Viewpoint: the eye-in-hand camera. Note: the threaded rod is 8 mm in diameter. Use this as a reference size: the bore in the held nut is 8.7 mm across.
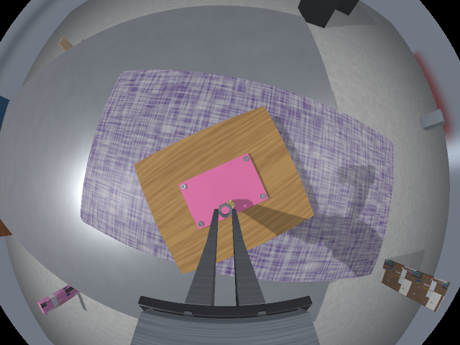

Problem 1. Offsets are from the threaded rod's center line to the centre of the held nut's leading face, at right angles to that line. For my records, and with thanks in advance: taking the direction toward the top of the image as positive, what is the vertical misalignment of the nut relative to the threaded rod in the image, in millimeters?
-4.3 mm

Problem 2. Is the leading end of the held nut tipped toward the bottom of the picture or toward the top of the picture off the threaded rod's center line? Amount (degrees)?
Hard to tell from this view: probably between 28.0° up and 8.0° down. A closer look or another angle would help.

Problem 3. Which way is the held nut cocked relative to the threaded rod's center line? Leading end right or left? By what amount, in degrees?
Can't tell exactly from this view: probably between 7.0° left and 29.0° right. I'd look again from closer, or from another side.

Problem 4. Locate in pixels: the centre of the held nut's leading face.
[225, 209]

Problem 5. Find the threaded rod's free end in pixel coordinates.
[231, 204]

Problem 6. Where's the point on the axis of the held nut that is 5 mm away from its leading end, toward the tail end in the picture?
[225, 210]

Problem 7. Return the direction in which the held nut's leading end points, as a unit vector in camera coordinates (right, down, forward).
[0.00, 0.08, 1.00]

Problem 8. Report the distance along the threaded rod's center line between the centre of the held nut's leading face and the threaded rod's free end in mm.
Hard to tell from nearly end-on: about 0 to 11 mm. A side view would help.

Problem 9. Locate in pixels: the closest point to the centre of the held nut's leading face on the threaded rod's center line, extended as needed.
[231, 205]

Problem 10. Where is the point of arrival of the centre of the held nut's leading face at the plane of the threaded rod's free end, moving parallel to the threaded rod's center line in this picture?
[225, 209]
